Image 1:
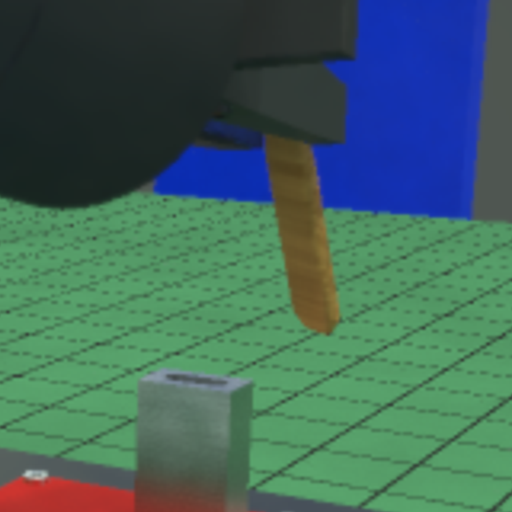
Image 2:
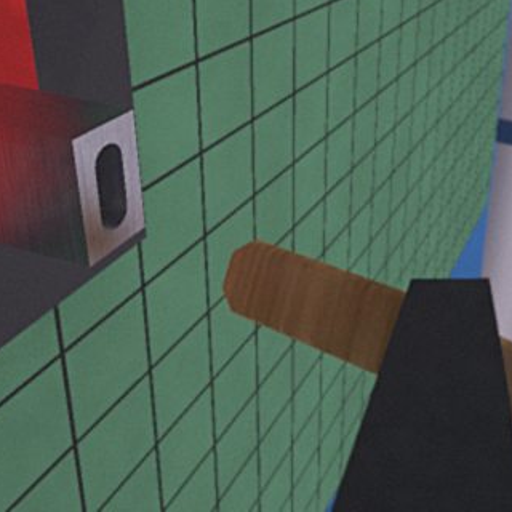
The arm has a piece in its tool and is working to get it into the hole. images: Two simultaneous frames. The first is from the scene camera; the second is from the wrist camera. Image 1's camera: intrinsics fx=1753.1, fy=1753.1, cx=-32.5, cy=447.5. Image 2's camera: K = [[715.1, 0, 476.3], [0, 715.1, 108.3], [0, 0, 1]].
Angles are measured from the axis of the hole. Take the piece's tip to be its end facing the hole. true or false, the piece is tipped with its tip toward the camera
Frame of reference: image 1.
false

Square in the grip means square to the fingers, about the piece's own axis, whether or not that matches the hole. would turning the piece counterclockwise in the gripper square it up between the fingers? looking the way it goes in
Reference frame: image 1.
yes

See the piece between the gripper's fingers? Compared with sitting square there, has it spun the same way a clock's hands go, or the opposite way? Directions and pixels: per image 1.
It has spun the same way as a clock's hands, by 31.1°.

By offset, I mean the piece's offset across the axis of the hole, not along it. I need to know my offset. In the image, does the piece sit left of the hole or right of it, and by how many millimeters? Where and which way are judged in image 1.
Right of it, 27.2 mm

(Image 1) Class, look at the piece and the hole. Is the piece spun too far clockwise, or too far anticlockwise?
clockwise

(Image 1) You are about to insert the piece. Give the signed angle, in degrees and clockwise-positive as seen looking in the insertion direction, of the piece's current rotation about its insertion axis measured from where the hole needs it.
+31.1°

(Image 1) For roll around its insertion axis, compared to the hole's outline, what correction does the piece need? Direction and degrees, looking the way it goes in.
Counterclockwise 31.1°

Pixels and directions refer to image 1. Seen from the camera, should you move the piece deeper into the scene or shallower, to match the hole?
Shallower

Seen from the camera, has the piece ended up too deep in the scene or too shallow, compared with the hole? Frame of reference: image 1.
Too deep

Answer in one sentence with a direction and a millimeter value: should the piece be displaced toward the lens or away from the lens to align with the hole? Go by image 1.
It should be displaced 5.4 mm toward the lens.

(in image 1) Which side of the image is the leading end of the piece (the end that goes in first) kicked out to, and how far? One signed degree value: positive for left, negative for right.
-12.1°

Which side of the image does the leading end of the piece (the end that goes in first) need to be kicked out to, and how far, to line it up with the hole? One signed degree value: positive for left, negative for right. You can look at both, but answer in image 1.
12.1°

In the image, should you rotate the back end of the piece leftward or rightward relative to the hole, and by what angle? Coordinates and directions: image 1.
Rightward, 12.1°
